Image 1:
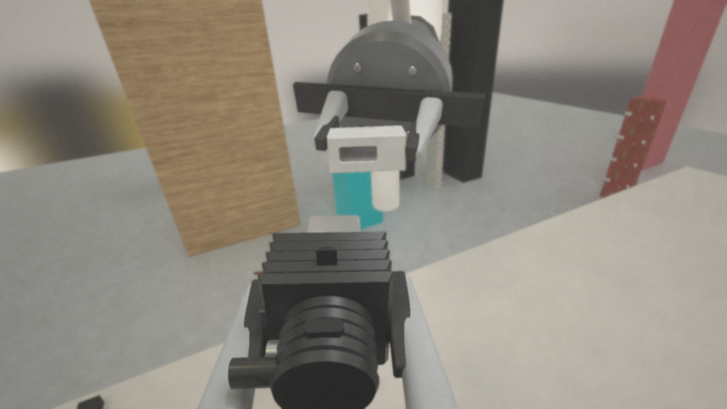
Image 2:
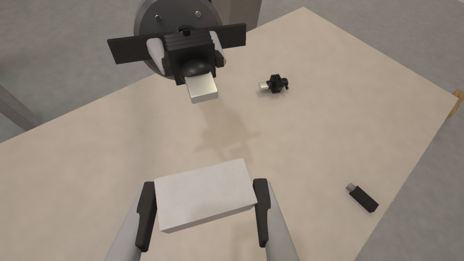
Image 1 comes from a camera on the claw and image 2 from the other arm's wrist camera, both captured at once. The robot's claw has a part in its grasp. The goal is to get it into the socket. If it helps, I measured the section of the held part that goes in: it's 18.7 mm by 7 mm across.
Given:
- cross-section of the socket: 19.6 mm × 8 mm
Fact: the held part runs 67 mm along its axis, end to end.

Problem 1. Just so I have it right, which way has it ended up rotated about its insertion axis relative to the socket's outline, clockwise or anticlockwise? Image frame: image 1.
Clockwise

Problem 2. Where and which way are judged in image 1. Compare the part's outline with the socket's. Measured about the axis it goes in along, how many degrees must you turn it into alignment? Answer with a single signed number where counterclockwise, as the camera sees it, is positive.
+2.7 degrees

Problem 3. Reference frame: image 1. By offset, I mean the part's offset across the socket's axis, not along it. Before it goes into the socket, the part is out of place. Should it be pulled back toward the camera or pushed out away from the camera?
Pulled back

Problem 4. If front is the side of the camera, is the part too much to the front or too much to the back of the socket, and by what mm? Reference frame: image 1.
Too much to the back, 12.6 mm.

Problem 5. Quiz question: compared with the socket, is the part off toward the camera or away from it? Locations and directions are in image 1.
Away from it

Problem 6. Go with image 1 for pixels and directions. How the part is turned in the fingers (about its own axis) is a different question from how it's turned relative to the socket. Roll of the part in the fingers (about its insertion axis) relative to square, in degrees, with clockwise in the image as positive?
2.7°

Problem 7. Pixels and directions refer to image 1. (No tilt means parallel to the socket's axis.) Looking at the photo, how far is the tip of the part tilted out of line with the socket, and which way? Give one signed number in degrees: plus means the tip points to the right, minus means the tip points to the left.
-2.6°

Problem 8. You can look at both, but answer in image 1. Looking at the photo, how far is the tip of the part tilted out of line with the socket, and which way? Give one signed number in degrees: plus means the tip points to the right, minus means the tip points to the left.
-2.6°

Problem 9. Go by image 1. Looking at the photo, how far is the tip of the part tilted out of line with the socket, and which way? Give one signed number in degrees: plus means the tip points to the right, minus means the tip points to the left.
-2.6°

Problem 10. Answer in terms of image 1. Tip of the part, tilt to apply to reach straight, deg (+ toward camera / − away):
-2.5°

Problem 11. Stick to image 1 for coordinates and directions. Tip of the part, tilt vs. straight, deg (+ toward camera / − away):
2.5°

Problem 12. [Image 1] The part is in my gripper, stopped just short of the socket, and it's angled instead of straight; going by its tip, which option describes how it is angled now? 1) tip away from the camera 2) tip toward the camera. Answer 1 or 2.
2

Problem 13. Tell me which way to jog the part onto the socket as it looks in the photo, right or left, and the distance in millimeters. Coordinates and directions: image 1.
Right, 7.0 millimeters
